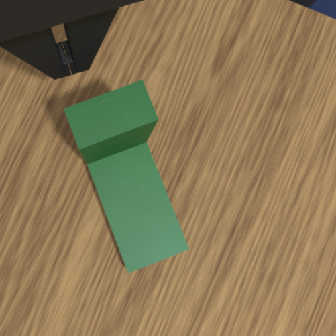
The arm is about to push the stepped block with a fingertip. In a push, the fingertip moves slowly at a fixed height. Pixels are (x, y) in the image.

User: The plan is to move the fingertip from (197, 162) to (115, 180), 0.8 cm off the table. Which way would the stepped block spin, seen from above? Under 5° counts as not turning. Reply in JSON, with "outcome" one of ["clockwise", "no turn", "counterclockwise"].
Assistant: {"outcome": "clockwise"}
